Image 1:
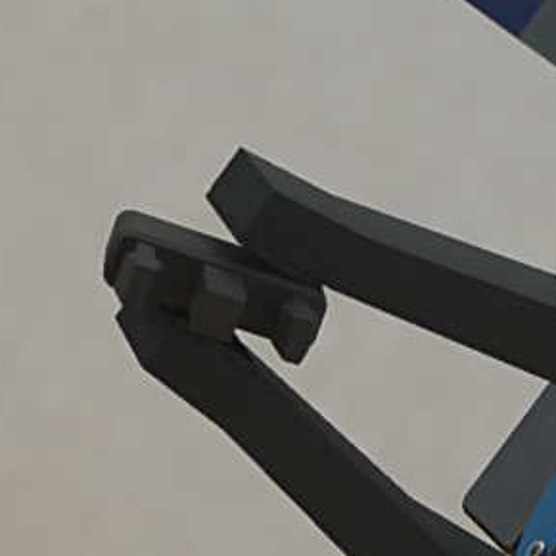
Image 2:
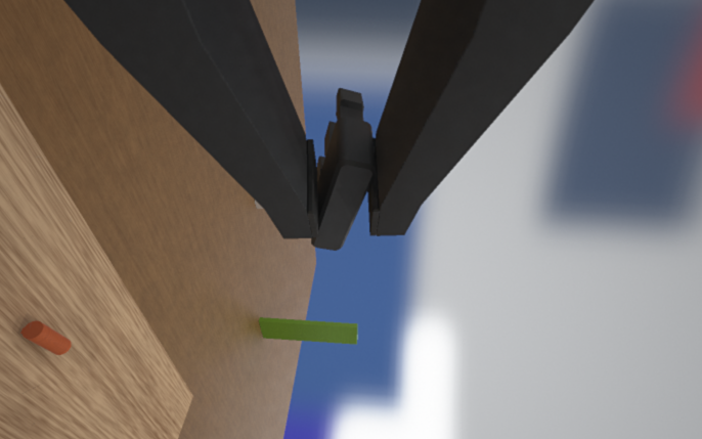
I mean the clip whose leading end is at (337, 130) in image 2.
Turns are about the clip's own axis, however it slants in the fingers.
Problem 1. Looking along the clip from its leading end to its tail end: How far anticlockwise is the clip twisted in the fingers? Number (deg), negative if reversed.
+17

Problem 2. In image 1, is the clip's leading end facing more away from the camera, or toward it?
Toward
